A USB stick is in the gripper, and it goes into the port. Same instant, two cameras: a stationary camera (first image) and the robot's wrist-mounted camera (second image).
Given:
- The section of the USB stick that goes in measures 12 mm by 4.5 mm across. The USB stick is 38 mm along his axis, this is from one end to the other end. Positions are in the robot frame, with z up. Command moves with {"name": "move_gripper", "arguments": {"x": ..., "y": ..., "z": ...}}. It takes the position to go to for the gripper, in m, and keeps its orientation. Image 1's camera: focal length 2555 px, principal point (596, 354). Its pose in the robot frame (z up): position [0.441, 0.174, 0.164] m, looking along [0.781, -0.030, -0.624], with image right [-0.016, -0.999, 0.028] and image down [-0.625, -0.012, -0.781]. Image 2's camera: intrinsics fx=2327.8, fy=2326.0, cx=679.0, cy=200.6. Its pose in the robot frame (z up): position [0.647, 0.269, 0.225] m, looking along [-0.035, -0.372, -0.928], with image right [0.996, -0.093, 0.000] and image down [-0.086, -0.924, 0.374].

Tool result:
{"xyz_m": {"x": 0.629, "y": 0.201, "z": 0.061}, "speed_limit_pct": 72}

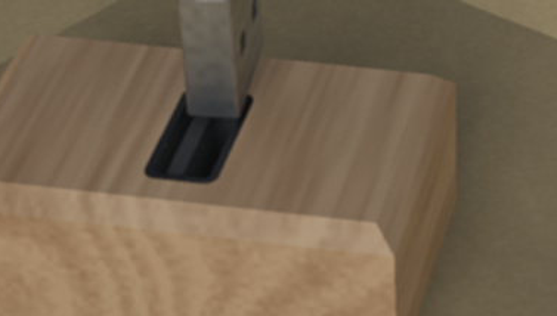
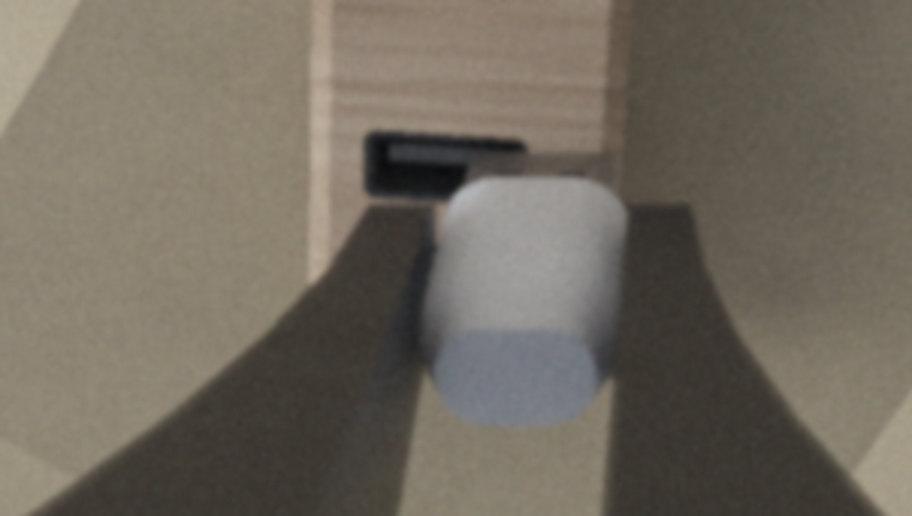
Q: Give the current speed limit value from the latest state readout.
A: 72%
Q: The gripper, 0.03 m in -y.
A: {"name": "move_gripper", "arguments": {"x": 0.629, "y": 0.171, "z": 0.061}}
